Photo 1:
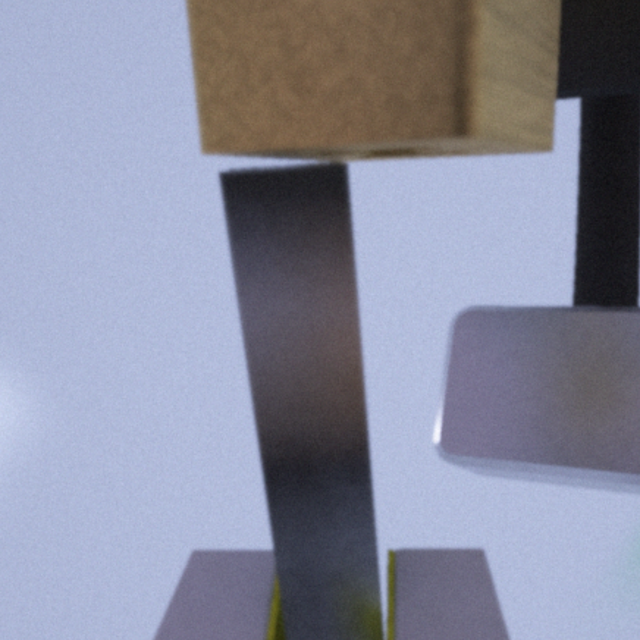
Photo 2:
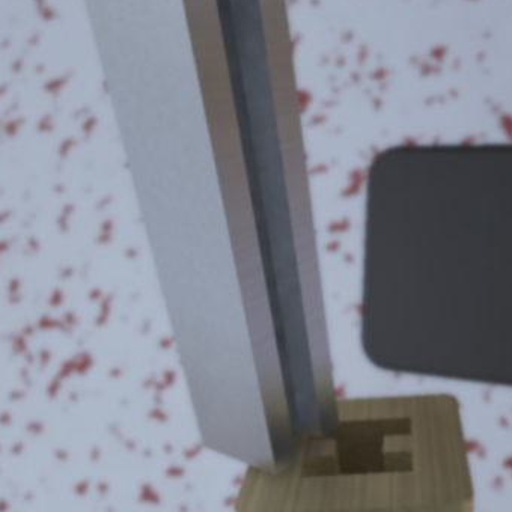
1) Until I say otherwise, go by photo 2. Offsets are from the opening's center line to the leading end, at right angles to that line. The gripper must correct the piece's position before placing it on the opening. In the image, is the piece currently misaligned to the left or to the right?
To the left
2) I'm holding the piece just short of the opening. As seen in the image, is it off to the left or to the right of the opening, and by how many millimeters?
To the left, 8.0 mm
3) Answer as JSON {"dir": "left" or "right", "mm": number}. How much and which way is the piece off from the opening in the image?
{"dir": "left", "mm": 8.0}
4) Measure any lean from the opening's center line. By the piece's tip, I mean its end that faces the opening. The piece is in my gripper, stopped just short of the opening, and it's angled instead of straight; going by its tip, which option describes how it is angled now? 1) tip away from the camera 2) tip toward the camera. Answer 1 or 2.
1
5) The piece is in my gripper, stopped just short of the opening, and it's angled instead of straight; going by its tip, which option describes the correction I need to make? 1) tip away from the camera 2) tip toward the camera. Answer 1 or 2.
2
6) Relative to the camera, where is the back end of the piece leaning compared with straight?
Toward the camera
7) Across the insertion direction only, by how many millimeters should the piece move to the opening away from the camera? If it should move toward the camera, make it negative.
-3.1 mm
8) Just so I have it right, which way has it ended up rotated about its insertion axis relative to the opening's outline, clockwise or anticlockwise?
Clockwise
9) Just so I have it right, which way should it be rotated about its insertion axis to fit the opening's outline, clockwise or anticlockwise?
Anticlockwise
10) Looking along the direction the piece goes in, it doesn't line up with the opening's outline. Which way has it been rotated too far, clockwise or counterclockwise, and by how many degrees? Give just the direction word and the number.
clockwise 33
